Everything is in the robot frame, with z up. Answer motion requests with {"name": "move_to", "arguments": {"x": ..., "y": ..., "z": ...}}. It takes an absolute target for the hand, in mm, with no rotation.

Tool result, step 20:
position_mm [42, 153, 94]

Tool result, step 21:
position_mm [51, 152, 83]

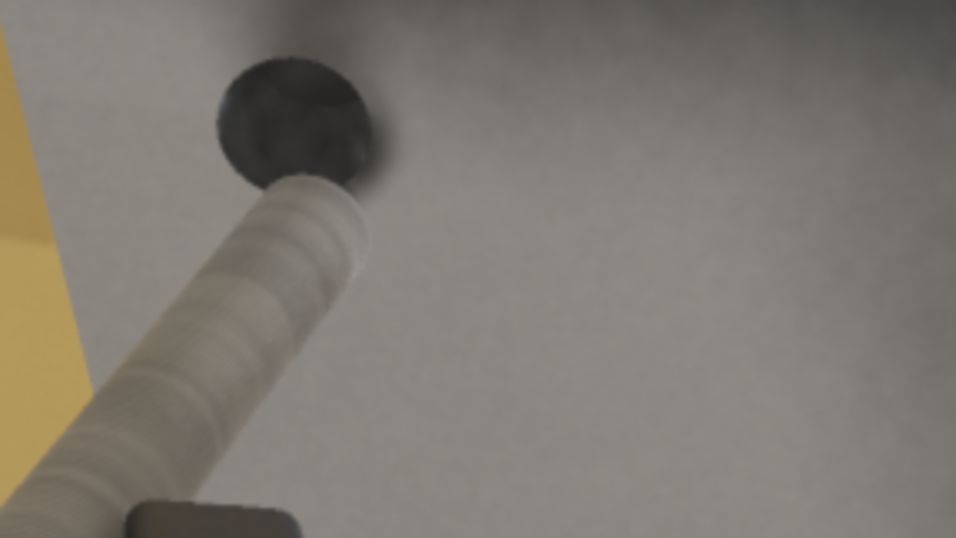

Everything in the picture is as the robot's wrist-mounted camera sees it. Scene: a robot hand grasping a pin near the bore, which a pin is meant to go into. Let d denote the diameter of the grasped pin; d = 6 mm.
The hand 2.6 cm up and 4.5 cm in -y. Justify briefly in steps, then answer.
Now at [51, 152, 83]
Move by [0, -45, 26]
x: 51 + 0 = 51
y: 152 - 45 = 107
z: 83 + 26 = 109
Answer: {"name": "move_to", "arguments": {"x": 51, "y": 107, "z": 109}}
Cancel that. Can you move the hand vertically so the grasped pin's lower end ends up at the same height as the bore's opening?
{"name": "move_to", "arguments": {"x": 51, "y": 152, "z": 79}}
